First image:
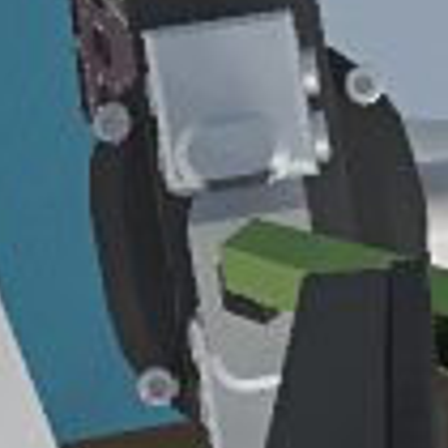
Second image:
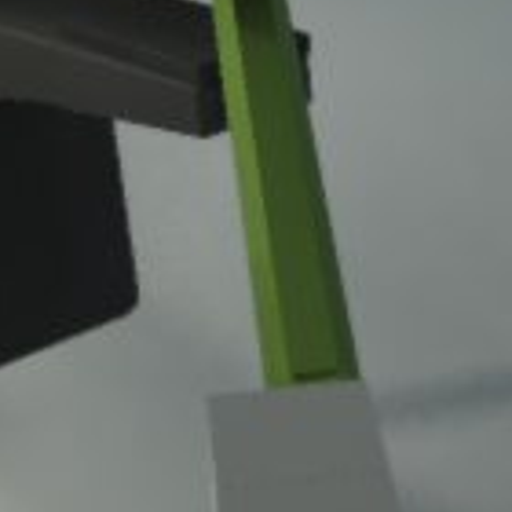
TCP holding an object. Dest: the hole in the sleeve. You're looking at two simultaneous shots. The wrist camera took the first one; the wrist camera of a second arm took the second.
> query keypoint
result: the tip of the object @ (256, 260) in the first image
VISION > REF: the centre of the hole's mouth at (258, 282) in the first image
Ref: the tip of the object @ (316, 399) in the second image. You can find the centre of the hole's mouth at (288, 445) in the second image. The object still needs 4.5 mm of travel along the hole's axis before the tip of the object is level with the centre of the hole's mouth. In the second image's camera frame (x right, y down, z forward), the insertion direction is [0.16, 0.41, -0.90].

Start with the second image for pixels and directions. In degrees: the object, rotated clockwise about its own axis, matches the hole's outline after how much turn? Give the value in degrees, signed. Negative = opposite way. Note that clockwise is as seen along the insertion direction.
-4
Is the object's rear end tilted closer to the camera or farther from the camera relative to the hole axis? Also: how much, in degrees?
20 degrees closer
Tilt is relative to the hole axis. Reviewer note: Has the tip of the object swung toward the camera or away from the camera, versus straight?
The tip has swung 20° away from the camera.
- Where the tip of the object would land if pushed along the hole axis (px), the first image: (256, 252)
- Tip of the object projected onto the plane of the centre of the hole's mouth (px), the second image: (324, 438)
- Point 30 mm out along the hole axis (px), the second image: (252, 233)
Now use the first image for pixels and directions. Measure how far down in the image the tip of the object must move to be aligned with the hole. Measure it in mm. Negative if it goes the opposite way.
2.6
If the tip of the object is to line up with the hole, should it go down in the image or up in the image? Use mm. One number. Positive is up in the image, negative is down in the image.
-2.6
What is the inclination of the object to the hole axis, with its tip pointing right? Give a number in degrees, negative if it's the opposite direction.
-20
